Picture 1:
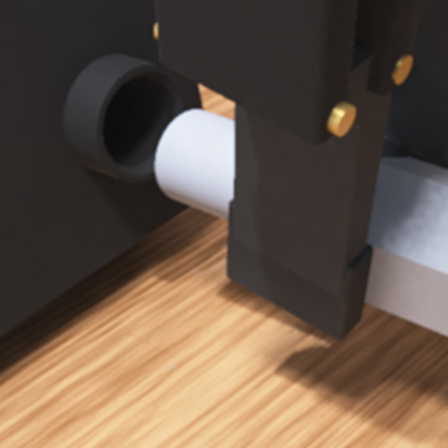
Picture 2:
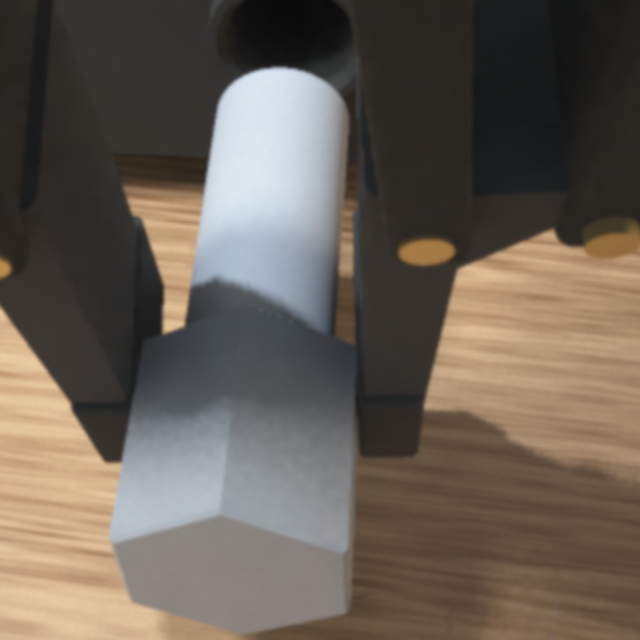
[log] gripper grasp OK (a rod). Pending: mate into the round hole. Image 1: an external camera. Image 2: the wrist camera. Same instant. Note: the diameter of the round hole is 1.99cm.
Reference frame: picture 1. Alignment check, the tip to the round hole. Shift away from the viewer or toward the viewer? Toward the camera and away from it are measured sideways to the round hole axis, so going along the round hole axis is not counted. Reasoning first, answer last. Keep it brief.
Picture 1: tip at [190, 155], round hole at [144, 124]
Picture 2: tip at [282, 119], round hole at [289, 46]
Let g be the gap along the axis, d the offset away from picture 1's camera, and s the offset downward in picture 1
s ≈ 3.1 mm
In picture 1 it looks 10.4 mm out along the axis: 0.72 g + 0.7 d - 0.01 s = 10.4
In picture 2 it looks 0.2 mm across the axis (right is positive): 0.82 d - 0.58 s = 0.2
Solving: g = 12.1 mm, d = 2.4 mm
Answer: Toward

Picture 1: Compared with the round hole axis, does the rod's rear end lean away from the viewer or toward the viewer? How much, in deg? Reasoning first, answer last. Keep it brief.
If it were straight, the rod would be seen about 48° from end-on
It's seen about 49° from end-on
Its rear end leans 49 - 48 = 1° away from the viewer, so its tip points toward the viewer
Answer: 1° away
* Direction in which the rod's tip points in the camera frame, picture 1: [-0.85, -0.32, 0.41]
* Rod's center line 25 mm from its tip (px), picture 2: [268, 246]
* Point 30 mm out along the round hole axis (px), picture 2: [273, 184]
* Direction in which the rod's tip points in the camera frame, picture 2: [0.09, -0.79, 0.61]
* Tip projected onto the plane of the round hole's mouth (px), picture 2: [288, 66]
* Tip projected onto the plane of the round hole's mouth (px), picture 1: [148, 140]

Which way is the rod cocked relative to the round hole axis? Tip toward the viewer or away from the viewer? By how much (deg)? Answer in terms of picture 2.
1° toward
